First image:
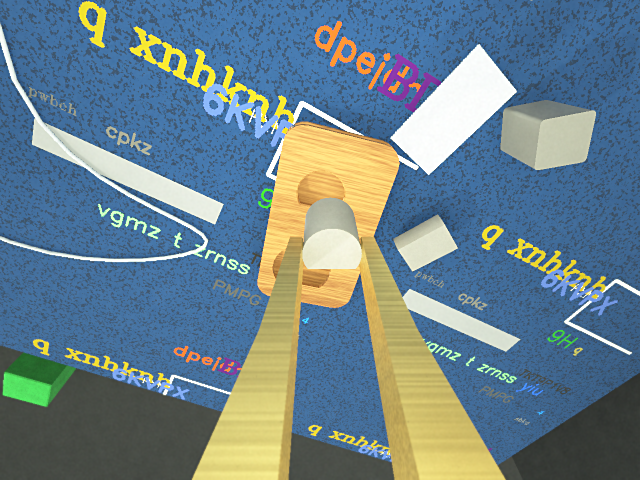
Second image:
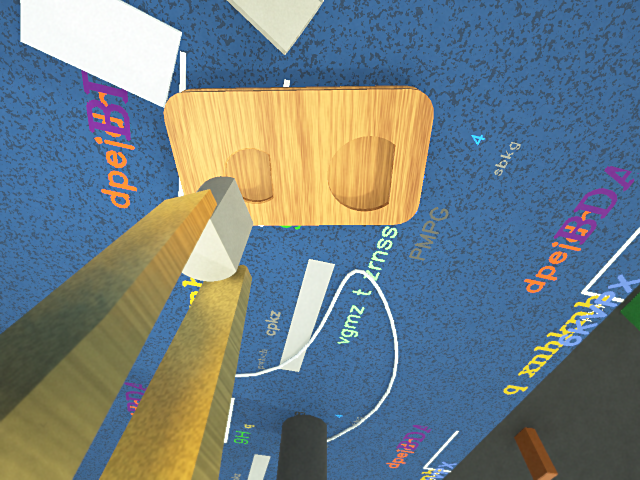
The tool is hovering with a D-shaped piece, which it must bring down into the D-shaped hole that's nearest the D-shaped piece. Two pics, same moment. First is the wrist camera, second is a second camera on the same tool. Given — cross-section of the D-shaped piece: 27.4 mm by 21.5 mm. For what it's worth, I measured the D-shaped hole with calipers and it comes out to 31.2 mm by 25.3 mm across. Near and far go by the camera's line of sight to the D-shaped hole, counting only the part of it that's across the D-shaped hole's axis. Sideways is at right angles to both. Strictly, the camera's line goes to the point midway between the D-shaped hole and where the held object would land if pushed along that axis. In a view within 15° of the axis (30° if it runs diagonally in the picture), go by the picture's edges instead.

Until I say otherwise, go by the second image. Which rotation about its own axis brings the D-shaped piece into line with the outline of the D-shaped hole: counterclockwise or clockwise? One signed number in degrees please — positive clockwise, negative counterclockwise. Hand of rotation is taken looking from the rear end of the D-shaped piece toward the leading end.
14

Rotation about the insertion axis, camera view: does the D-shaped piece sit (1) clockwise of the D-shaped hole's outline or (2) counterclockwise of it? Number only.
2

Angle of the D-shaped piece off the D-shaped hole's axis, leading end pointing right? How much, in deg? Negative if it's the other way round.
0

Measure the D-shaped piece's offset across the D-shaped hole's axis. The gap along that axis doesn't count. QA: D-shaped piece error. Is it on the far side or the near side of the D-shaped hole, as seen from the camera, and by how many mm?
Near side, 2.1 mm

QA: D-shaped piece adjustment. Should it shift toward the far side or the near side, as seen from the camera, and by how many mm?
Far side, 2.1 mm
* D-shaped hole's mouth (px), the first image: (321, 194)
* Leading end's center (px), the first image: (330, 220)
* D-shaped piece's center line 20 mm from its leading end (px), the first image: (331, 238)
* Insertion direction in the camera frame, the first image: [0.00, -0.50, 0.87]
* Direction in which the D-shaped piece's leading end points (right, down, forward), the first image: [0.00, -0.50, 0.87]
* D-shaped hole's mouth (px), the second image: (253, 177)
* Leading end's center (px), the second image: (227, 205)
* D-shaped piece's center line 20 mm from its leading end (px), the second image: (215, 229)
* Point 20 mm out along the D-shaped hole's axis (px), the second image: (245, 192)
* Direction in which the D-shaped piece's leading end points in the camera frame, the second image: [0.01, -0.54, 0.84]
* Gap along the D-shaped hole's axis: 42.2 mm
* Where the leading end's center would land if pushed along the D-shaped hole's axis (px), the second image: (246, 170)
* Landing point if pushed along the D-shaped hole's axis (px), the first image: (328, 191)
